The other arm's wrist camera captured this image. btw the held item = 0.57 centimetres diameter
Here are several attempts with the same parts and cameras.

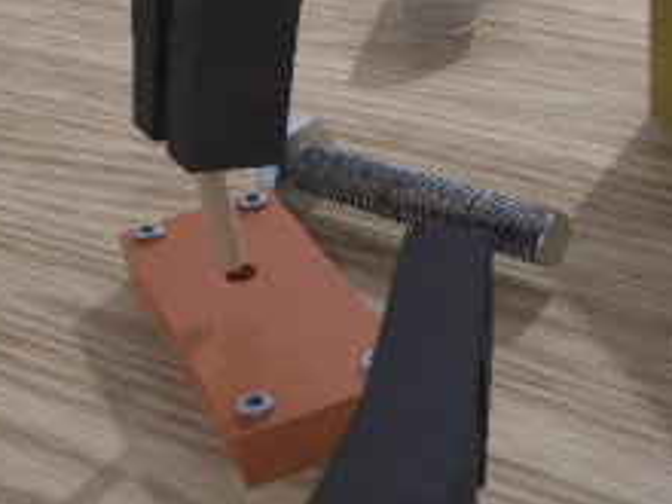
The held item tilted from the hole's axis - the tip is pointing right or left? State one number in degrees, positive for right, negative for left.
0.3
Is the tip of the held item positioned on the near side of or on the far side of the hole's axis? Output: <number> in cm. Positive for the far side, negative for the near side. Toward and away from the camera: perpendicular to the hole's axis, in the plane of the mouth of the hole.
-0.9
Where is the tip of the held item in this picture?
(231, 267)
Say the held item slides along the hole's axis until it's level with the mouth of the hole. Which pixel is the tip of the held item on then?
(238, 298)

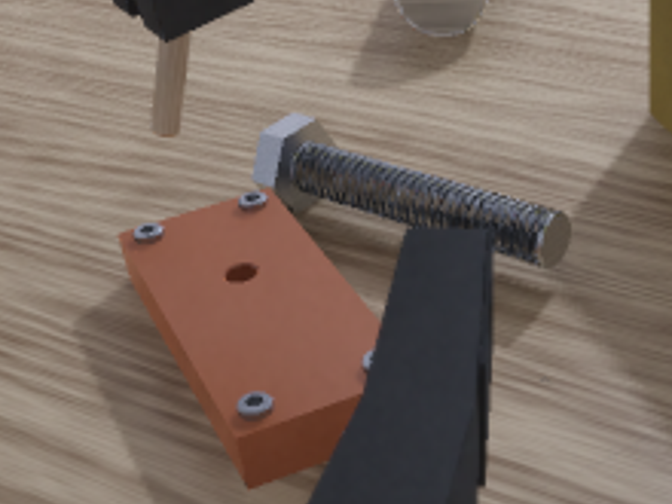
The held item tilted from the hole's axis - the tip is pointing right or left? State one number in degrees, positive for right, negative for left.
-18.9
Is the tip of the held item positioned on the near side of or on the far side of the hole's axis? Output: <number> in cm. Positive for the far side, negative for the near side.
0.9
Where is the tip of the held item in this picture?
(164, 134)
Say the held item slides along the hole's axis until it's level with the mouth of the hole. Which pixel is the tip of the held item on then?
(195, 259)

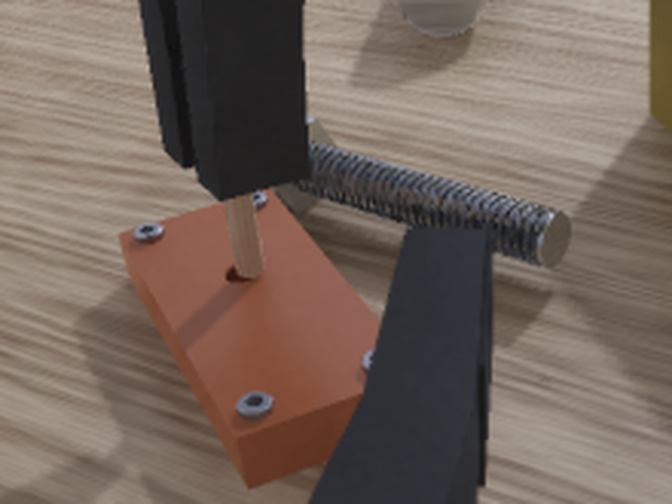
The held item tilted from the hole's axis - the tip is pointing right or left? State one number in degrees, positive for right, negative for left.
-1.4
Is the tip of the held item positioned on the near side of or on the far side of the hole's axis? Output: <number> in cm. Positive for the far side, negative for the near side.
-0.1
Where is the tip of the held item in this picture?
(251, 272)
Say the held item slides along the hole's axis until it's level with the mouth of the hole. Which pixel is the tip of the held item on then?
(251, 273)

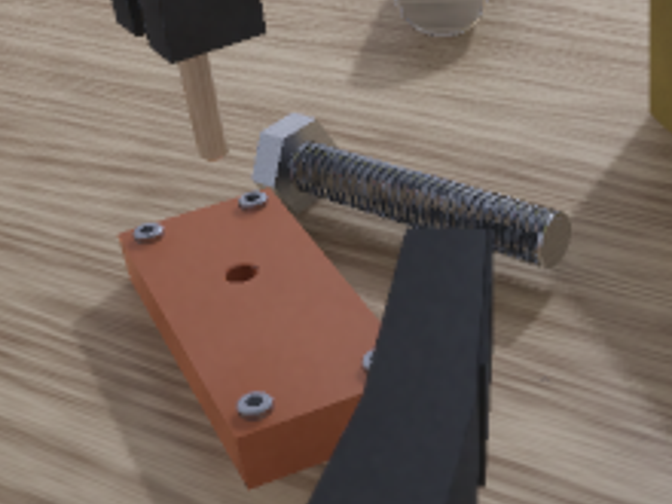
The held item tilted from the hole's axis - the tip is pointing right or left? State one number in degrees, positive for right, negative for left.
0.0
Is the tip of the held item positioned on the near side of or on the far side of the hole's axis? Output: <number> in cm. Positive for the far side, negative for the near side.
0.0
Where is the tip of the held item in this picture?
(214, 156)
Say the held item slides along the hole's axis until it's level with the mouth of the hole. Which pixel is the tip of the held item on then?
(240, 272)

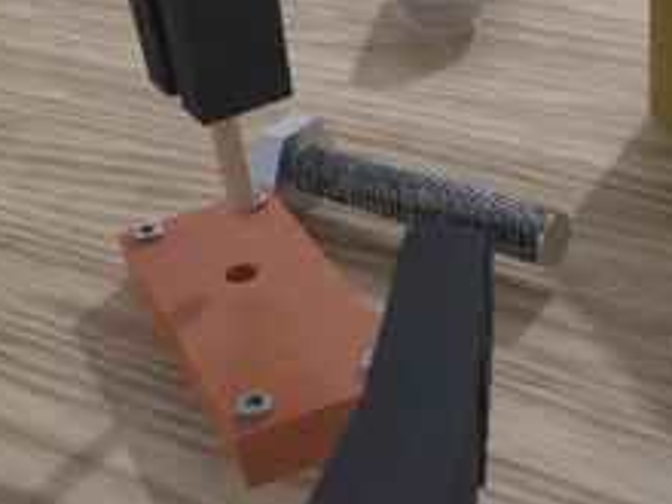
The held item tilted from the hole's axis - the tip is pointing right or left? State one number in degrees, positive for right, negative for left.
0.4
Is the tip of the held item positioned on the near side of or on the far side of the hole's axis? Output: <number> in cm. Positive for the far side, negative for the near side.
0.5
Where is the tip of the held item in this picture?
(243, 208)
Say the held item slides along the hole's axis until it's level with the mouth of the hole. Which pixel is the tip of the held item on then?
(253, 255)

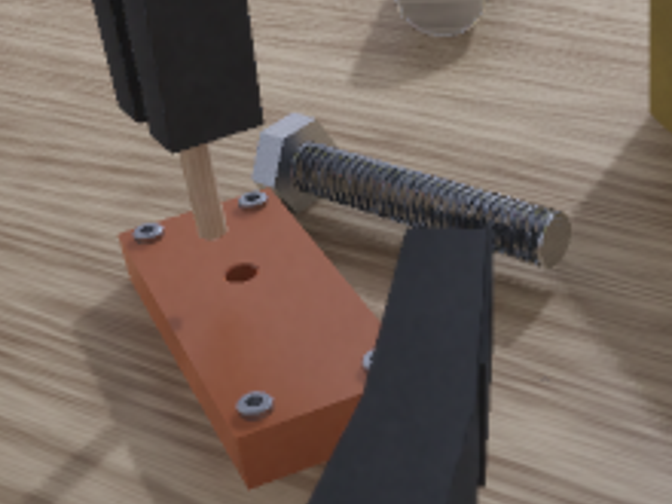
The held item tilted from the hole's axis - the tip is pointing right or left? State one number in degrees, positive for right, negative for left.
0.0
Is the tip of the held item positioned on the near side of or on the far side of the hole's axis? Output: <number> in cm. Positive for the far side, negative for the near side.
-0.1
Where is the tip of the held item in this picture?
(213, 235)
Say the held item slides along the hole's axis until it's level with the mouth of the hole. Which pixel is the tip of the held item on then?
(223, 279)

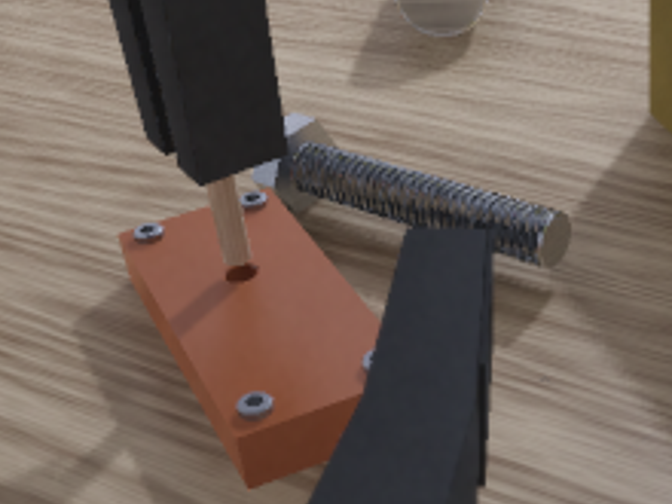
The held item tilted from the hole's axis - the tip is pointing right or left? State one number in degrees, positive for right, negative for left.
0.0
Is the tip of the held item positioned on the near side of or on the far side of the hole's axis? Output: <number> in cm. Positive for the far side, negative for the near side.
0.0
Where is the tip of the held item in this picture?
(238, 261)
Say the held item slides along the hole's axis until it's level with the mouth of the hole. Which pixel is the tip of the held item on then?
(240, 272)

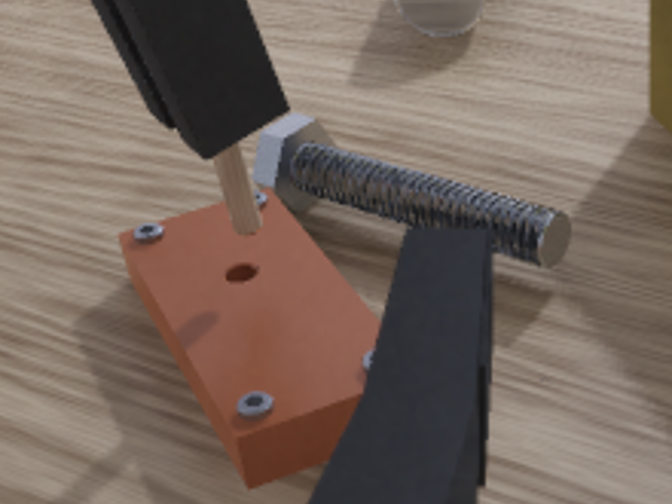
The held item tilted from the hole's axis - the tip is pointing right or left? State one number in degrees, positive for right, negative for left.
3.5
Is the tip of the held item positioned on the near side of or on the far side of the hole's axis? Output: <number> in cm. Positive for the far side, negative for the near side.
-0.2
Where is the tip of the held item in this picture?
(249, 230)
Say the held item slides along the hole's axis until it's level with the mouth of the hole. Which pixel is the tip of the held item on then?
(258, 274)
